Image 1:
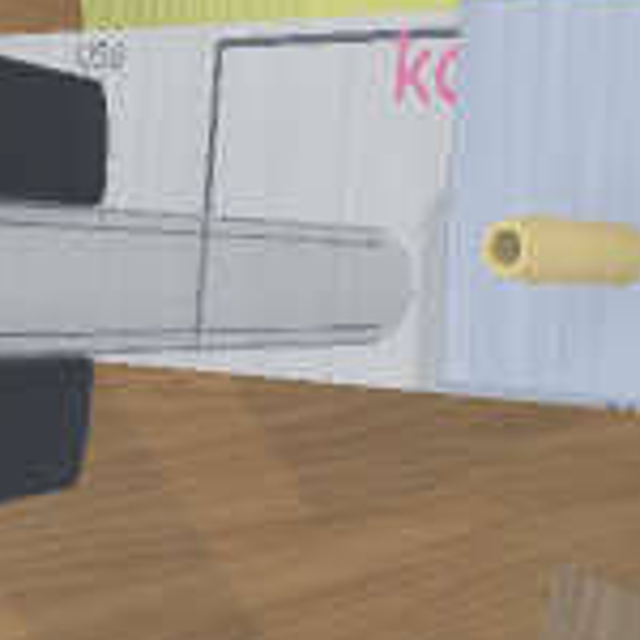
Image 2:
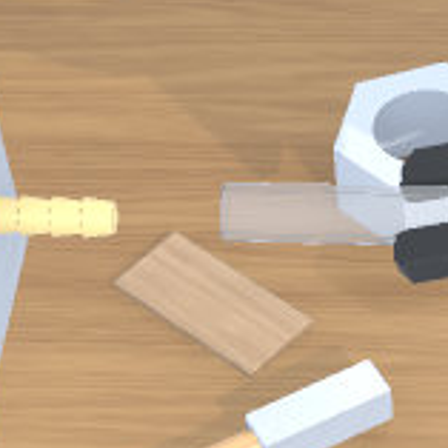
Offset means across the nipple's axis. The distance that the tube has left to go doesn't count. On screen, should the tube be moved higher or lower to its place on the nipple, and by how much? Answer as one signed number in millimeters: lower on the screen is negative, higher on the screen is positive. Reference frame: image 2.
-1.4 mm
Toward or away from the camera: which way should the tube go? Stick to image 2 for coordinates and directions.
Toward the camera
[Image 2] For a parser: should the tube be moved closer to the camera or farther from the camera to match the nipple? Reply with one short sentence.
It should be moved closer to the camera.
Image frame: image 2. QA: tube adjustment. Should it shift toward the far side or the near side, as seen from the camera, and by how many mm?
Near side, 3.4 mm
